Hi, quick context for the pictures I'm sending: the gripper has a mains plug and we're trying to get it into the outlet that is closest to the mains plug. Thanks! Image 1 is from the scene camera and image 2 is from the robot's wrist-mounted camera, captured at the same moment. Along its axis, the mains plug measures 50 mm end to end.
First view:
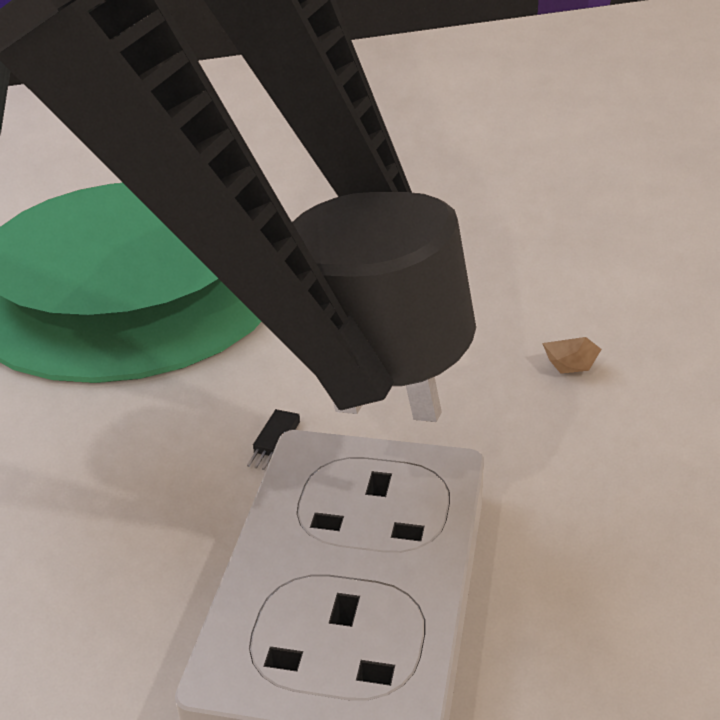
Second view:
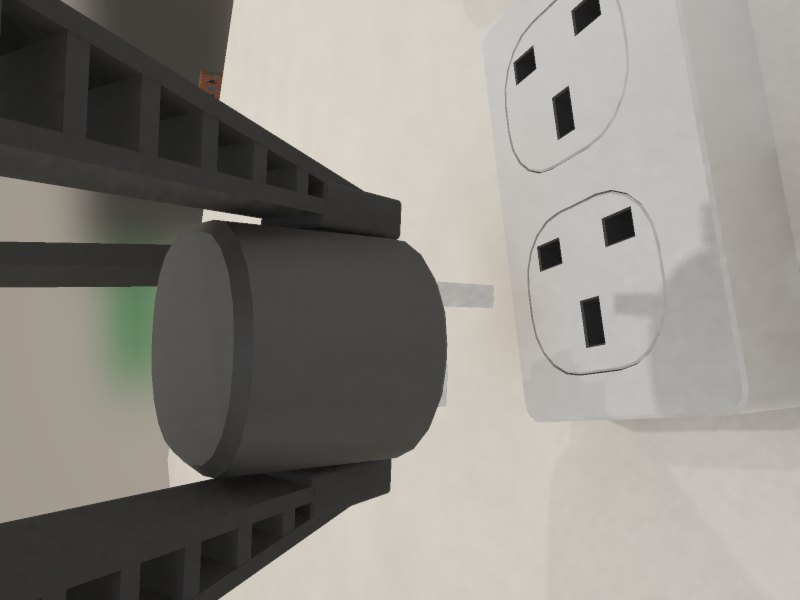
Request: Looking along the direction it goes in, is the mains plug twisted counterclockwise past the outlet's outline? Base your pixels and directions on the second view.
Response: No.
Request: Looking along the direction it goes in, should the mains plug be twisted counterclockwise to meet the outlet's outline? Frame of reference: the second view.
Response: Yes.
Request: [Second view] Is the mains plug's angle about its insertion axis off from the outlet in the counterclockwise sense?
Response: No.
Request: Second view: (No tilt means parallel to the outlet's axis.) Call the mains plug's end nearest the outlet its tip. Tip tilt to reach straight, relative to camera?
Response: 10° toward the camera.
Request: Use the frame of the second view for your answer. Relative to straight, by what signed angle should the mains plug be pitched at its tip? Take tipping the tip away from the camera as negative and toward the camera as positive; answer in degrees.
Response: +10°
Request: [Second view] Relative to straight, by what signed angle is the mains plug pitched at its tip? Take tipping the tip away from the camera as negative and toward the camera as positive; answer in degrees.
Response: -10°
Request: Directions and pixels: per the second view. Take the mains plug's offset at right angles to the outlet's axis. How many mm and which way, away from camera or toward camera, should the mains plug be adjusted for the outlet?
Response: 4.6 mm toward the camera.
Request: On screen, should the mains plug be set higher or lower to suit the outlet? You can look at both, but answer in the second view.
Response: higher
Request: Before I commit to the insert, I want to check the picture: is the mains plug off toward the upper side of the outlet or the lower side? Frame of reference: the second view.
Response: It's off toward the lower side in the picture.
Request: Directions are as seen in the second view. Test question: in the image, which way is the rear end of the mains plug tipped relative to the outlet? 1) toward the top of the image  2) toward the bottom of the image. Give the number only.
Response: 1
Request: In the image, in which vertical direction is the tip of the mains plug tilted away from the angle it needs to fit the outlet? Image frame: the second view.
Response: Down
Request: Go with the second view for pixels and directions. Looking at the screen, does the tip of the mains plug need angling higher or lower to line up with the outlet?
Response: Higher
